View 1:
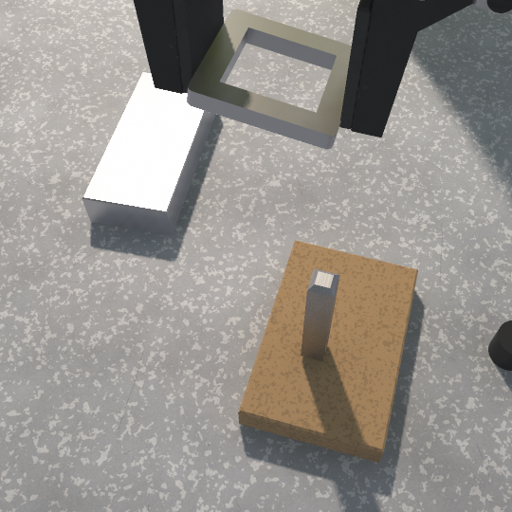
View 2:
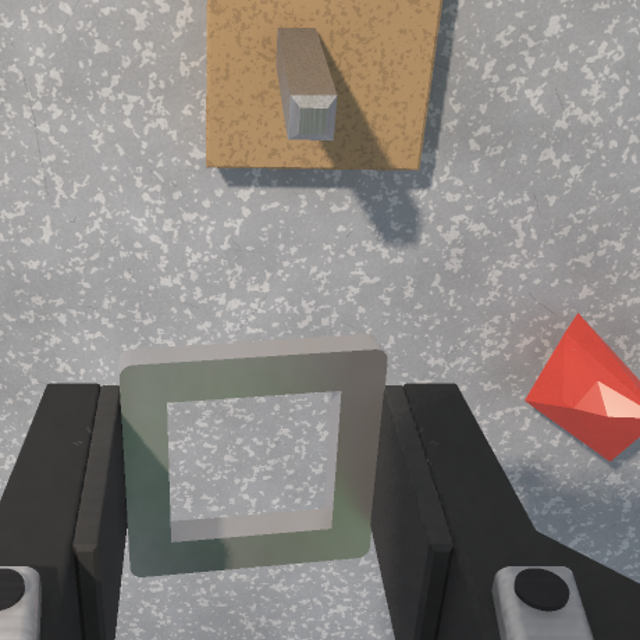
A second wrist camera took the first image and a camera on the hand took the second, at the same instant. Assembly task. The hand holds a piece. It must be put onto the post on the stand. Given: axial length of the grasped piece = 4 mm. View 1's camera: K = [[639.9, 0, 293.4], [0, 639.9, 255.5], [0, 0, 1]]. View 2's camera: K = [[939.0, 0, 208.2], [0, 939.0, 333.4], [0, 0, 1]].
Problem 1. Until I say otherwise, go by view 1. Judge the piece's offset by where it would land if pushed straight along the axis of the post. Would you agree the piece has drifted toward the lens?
Yes
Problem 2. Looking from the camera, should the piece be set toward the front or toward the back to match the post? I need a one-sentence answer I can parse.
It should be set toward the back.
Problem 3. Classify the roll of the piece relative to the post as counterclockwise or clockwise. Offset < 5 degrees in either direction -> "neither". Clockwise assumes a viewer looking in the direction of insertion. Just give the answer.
neither
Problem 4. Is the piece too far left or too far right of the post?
left
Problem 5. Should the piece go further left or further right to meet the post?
right
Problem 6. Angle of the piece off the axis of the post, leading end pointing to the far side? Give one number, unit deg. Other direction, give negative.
-3
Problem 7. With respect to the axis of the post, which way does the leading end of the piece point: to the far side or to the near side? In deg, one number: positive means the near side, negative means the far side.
+3
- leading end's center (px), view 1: [277, 83]
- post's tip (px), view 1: [324, 279]
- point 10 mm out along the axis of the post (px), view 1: [326, 263]
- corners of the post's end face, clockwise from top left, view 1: [318, 271], [333, 275], [330, 288], [314, 284]
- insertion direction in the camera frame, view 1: [-0.03, 0.56, 0.83]
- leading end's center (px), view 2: [248, 449]
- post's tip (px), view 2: [313, 121]
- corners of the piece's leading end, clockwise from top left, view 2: [117, 348], [378, 332], [360, 536], [129, 556]
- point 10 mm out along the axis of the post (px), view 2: [317, 139]
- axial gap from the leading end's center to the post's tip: 92 mm
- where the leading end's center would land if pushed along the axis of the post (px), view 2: [238, 169]
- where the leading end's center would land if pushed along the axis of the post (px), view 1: [274, 294]
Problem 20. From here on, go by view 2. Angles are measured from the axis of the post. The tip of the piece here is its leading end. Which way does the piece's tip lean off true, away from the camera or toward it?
Away
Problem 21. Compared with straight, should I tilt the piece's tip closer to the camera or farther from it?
Closer to the camera.
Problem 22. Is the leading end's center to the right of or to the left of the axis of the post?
left
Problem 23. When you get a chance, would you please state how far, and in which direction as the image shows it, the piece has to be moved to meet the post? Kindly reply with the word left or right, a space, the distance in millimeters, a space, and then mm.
right 17 mm
